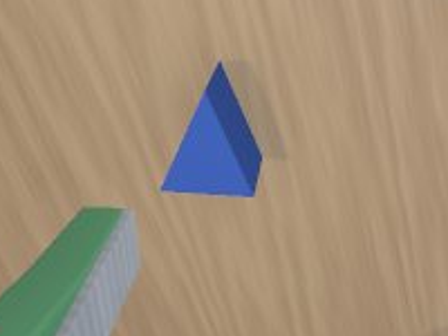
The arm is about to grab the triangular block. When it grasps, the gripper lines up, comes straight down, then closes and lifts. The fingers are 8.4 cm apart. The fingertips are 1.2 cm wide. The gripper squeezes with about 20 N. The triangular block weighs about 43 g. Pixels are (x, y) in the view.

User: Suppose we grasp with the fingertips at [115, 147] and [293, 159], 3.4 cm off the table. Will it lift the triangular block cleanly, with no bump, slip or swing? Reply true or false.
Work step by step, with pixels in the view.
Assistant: Way in: clear.
The fingers overlap it by 0.6 cm from their tips.
Width at the pads: 3.3 cm
Once gripped, the pads press on it about 25° from head-on.
Weight: about 43 g
Center of mass: [213, 141], 0.1 cm horizontally from the middle of where it's gripped
The pads can hold that.
Answer: true
